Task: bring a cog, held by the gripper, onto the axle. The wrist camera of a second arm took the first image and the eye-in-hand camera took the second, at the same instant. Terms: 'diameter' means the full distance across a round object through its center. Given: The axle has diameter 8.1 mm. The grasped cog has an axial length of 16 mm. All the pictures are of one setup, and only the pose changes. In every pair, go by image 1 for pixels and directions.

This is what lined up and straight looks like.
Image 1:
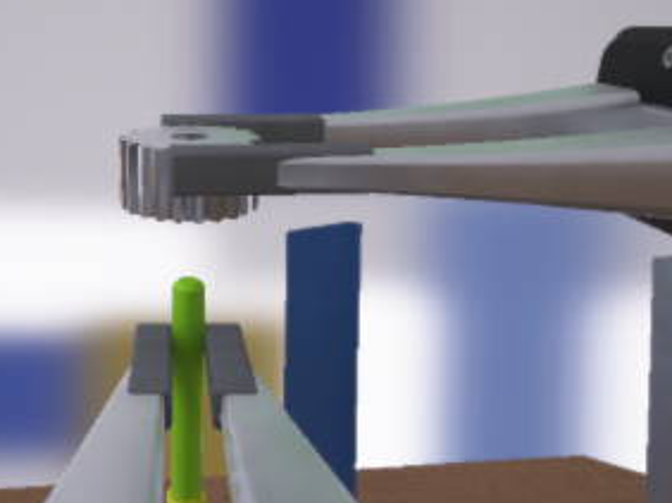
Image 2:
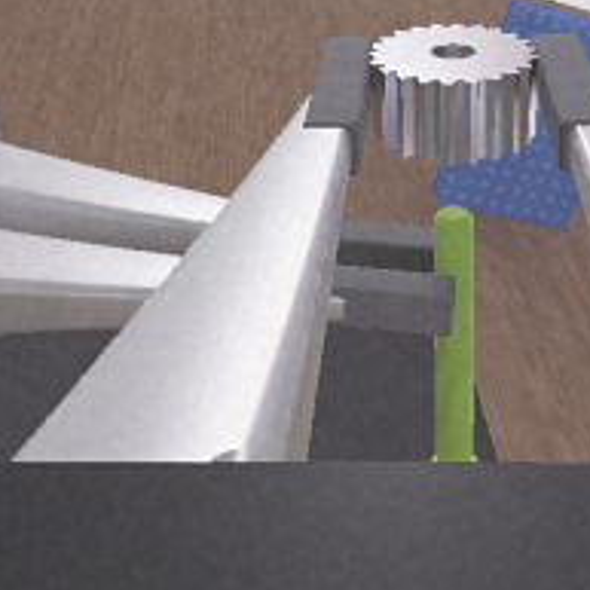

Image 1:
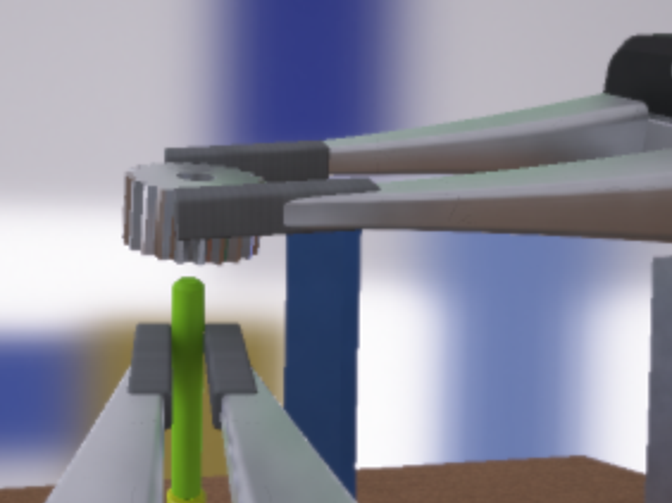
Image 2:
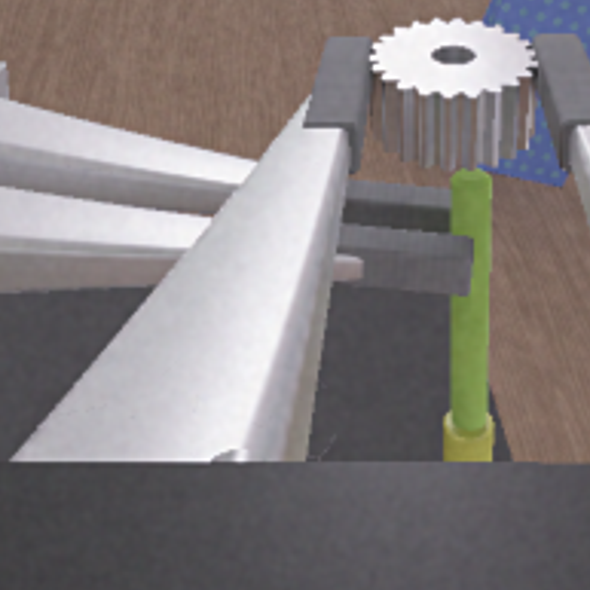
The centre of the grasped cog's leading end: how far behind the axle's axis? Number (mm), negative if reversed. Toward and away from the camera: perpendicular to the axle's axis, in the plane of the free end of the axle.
-3.8

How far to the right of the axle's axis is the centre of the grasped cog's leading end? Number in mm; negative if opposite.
0.3

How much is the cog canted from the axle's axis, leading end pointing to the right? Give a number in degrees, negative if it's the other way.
-3.6
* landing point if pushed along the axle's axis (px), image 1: (190, 285)

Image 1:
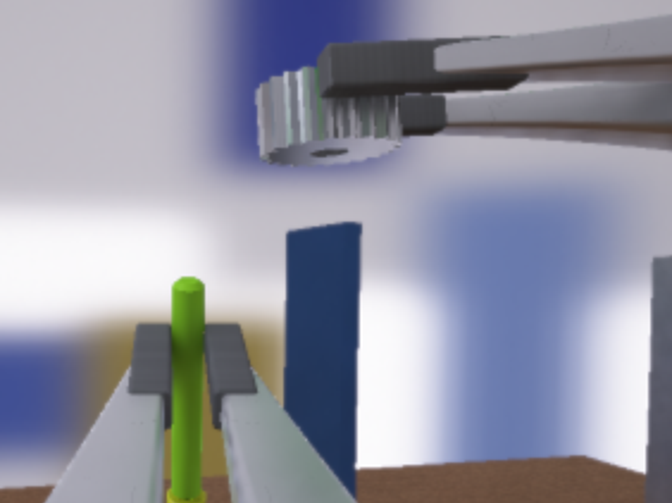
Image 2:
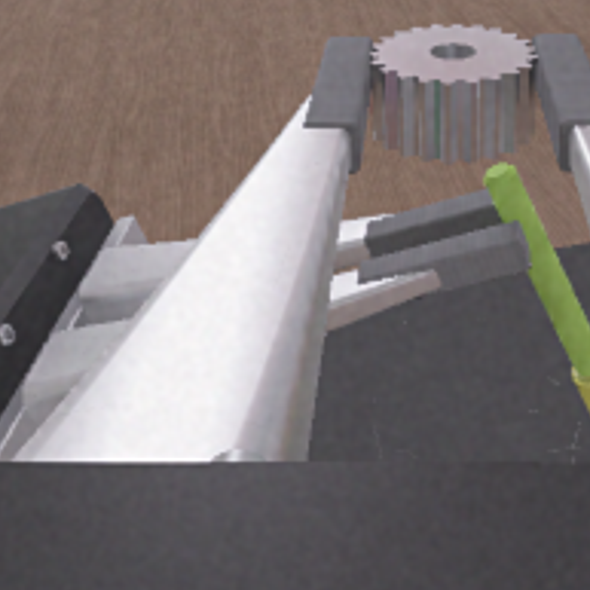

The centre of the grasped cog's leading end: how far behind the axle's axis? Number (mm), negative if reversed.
6.1

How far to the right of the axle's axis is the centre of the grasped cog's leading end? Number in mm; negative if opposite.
31.5

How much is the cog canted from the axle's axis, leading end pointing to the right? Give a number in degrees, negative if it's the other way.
6.0
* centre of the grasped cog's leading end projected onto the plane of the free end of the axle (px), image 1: (319, 276)
